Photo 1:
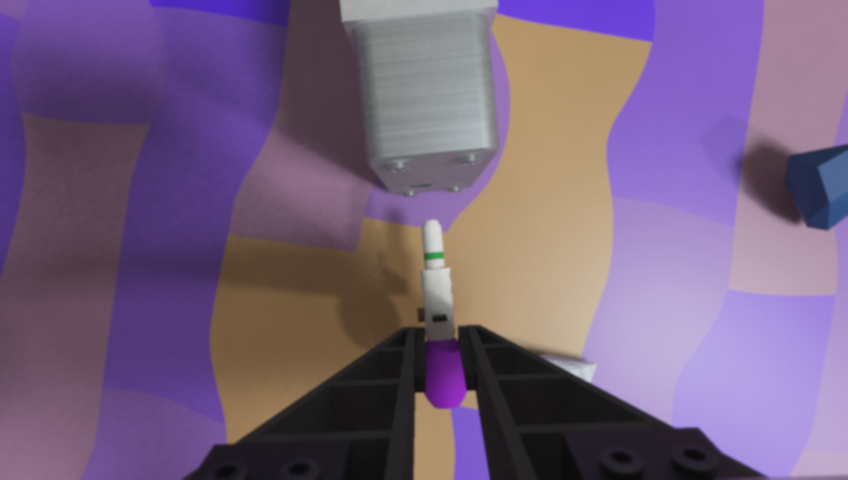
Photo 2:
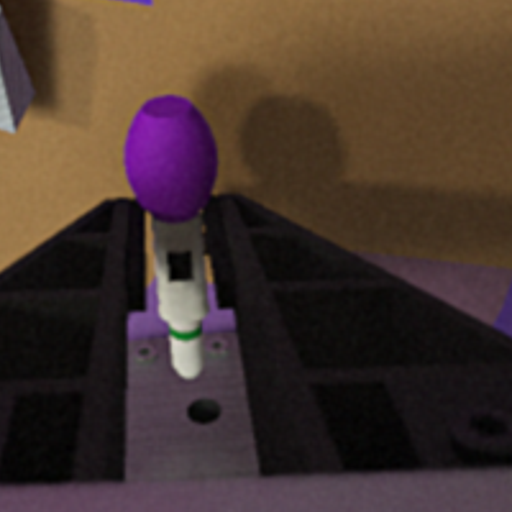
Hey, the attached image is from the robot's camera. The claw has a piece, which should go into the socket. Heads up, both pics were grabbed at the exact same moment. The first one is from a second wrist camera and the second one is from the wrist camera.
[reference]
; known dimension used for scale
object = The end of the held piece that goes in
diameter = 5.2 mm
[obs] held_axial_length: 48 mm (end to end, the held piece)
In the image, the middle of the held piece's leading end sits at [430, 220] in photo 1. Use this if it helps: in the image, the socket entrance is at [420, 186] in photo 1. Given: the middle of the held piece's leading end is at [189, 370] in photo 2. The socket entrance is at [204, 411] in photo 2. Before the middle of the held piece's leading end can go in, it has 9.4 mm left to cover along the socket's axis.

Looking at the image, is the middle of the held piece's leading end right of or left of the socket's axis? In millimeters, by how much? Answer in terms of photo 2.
1.7 mm left

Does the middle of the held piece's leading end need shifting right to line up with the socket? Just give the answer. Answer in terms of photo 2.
Yes

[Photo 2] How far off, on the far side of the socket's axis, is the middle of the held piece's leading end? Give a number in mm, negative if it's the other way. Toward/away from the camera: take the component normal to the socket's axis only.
-0.8

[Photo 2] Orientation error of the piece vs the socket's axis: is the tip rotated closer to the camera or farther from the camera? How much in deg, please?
2 deg farther

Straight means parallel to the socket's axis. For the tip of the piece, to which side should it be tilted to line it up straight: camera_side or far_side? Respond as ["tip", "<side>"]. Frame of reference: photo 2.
["tip", "camera_side"]
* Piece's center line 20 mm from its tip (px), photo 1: [437, 297]
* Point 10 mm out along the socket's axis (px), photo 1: [424, 223]
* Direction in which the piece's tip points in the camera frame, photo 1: [-0.09, -1.00, 0.02]
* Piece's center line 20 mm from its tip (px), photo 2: [180, 269]
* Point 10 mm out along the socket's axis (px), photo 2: [199, 363]
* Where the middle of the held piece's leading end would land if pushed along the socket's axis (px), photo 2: [194, 415]
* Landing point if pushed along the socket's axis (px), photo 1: [427, 185]

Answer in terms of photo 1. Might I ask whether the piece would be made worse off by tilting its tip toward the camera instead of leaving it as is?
No

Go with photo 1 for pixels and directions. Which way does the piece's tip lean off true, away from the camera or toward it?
Away

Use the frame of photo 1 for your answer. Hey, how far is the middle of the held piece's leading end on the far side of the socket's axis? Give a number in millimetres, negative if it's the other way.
-0.9

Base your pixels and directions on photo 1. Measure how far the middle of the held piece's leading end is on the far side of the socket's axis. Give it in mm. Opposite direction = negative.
-0.9
